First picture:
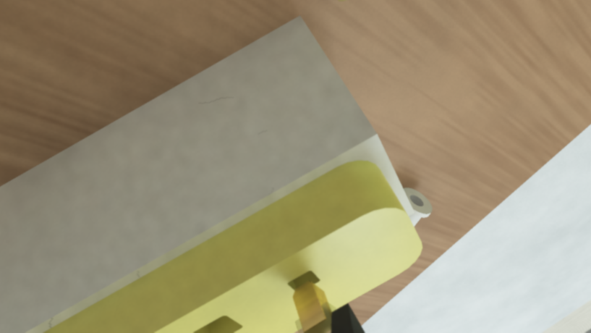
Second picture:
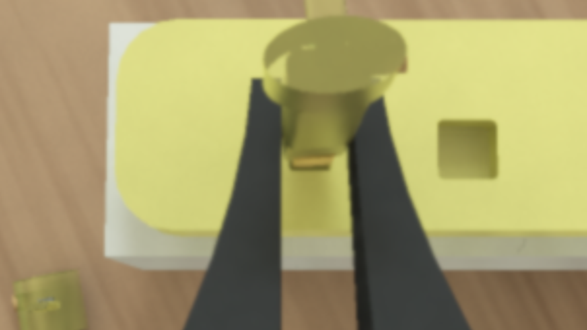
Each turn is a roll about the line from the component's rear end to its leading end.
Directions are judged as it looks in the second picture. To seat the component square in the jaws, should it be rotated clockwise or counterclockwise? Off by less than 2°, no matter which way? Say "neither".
clockwise
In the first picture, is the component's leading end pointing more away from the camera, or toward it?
away
